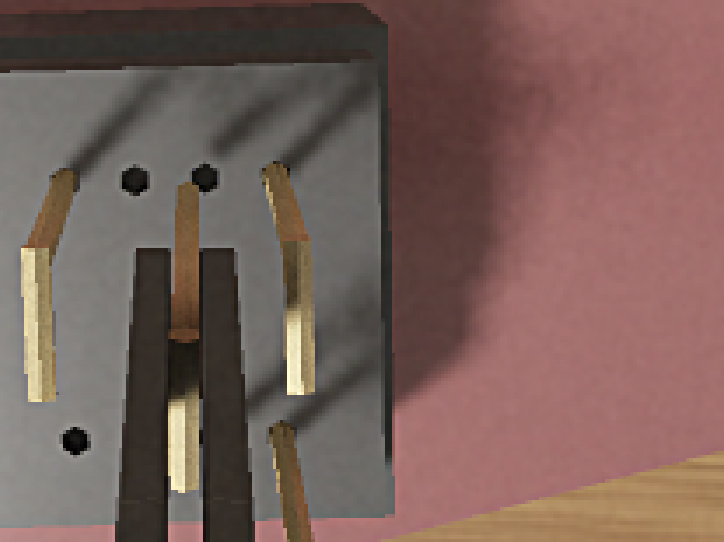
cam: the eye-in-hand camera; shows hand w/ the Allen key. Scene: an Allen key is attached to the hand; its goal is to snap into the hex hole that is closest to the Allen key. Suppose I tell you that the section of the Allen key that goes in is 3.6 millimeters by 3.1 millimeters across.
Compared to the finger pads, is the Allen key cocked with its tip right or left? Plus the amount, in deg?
Right, 1 degree
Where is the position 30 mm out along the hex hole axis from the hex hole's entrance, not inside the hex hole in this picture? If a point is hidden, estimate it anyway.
x=209, y=231
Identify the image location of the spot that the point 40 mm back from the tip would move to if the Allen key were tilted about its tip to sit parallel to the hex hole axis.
x=189, y=274
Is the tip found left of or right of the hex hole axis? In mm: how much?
Left, 2.5 mm
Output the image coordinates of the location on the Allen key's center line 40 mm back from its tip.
x=185, y=325
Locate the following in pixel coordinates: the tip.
x=188, y=192
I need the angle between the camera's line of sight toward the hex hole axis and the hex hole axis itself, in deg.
12 degrees
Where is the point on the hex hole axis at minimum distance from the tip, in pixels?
x=206, y=191
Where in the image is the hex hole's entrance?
x=205, y=178
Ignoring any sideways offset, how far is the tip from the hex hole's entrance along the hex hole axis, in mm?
Can't tell exactly when looking along the axis: roughly 0 to 14 mm. A look from the side would help.
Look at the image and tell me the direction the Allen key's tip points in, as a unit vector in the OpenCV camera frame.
[0.01, -0.27, 0.96]
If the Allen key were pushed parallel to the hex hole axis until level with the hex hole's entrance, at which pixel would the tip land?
x=188, y=180
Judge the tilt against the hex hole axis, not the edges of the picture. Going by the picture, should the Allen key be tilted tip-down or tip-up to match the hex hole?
tip-down
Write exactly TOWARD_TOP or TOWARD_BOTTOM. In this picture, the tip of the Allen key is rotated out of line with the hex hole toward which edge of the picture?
TOWARD_TOP
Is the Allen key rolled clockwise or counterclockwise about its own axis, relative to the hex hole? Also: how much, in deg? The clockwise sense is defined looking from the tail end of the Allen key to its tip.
Unclear from this view: somewhere between 29 degrees clockwise and 4 degrees counterclockwise. A closer look or another angle would help.
